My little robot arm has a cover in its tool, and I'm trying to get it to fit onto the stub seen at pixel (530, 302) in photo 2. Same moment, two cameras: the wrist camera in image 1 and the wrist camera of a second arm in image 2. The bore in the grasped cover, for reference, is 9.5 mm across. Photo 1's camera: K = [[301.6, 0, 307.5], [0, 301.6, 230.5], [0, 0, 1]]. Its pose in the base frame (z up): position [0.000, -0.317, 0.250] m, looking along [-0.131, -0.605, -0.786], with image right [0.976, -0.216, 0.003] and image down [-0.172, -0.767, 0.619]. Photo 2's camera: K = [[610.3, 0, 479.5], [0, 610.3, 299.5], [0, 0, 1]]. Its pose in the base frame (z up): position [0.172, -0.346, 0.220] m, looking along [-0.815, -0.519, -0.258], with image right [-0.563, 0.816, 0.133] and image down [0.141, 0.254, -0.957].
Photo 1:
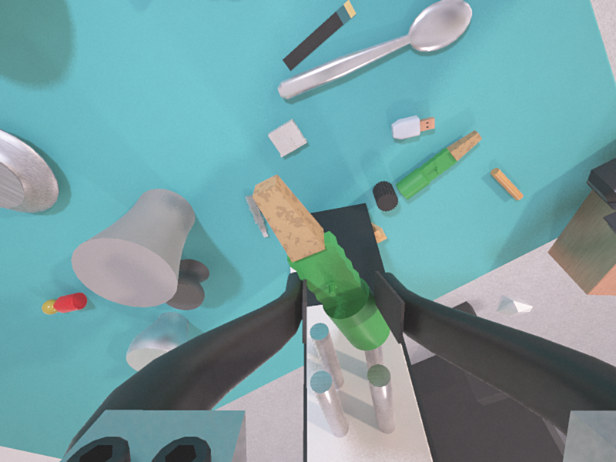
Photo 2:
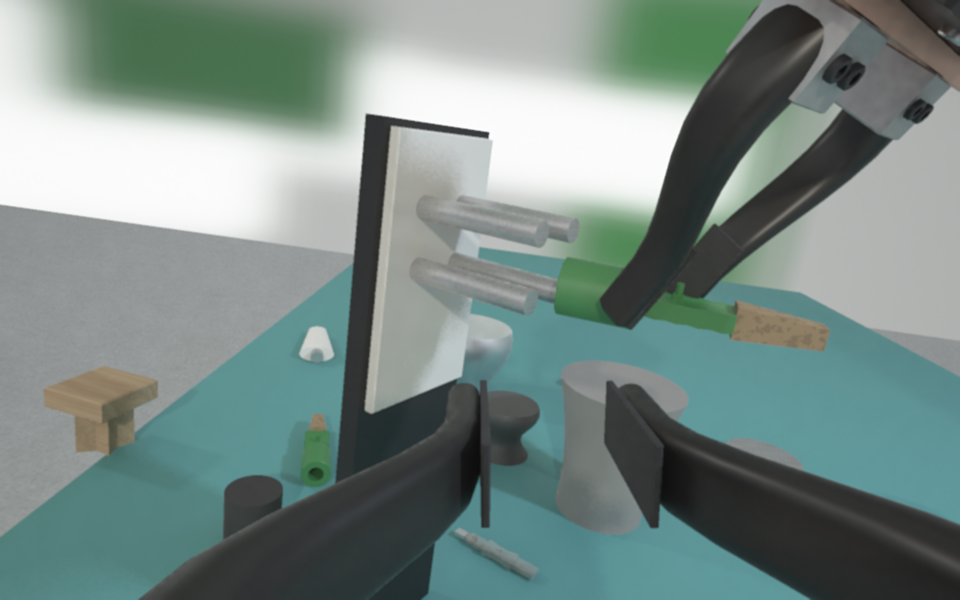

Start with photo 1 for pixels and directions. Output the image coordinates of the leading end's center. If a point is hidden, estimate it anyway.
(368, 329)

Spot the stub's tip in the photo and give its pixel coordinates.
(369, 324)

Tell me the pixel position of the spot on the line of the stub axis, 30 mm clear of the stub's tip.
(361, 279)

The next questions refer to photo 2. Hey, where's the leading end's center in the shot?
(561, 285)

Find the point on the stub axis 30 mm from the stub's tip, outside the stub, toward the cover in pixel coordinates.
(617, 328)

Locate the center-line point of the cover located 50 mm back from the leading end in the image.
(730, 318)

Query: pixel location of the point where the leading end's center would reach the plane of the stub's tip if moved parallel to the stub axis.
(536, 278)

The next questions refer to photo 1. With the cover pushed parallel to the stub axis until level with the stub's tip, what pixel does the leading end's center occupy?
(370, 341)

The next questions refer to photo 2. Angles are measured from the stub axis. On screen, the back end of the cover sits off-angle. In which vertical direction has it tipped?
Up

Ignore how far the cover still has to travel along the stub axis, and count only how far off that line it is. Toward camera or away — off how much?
1.4 mm toward the camera.

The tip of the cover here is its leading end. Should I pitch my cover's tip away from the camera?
Yes.

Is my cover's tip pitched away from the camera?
No.

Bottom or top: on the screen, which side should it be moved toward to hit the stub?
bottom
